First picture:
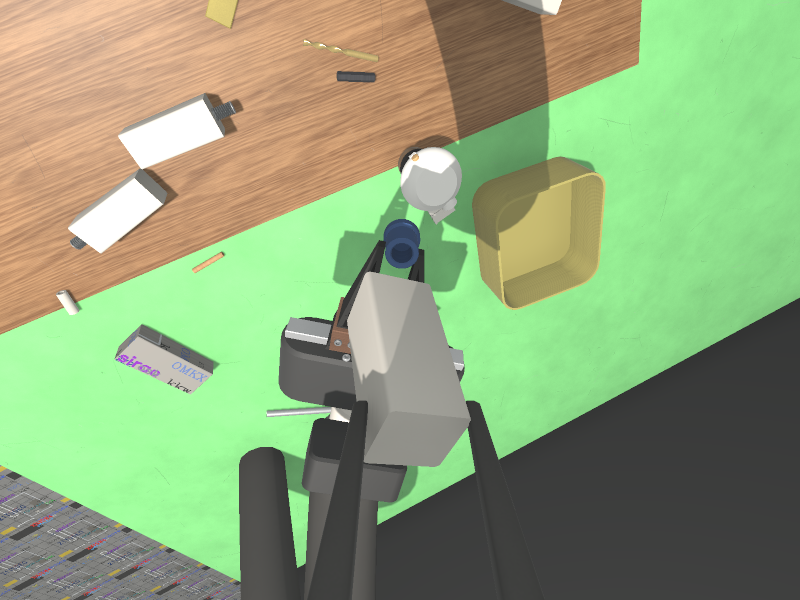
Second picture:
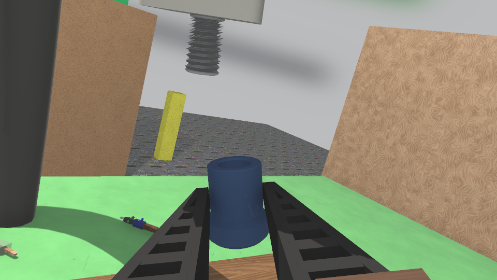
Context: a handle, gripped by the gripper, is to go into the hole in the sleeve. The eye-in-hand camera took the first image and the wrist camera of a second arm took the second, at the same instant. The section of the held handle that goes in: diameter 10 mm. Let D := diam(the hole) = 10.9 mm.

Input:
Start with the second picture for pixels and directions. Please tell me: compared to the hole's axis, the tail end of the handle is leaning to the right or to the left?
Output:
right
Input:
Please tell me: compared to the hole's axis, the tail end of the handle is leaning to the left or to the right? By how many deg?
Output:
10° right
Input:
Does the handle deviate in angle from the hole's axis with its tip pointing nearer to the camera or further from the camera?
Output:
further
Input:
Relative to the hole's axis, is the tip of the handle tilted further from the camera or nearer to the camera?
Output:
further
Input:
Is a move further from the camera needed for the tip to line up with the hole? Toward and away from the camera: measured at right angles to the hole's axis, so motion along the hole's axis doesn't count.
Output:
yes
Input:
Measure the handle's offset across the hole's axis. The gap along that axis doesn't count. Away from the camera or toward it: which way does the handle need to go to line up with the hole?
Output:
away
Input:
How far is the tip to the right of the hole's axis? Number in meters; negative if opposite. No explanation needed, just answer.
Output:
-0.0079
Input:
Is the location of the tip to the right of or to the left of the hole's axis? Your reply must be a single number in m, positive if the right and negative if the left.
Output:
-0.0079
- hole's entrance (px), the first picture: [401, 253]
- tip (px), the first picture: [383, 282]
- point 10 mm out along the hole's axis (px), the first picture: [402, 262]
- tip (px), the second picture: [201, 72]
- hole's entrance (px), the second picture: [234, 162]
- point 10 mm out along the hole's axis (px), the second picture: [232, 131]
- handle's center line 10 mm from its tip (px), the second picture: [205, 36]
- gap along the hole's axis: 0.0283 m
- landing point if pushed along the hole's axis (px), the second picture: [208, 167]
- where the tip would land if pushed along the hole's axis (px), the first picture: [385, 256]
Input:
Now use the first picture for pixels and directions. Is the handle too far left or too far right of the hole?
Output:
left
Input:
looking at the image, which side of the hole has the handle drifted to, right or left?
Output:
left
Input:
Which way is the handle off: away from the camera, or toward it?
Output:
away
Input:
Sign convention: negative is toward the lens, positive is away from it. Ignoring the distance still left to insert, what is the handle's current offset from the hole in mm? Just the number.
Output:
1.7
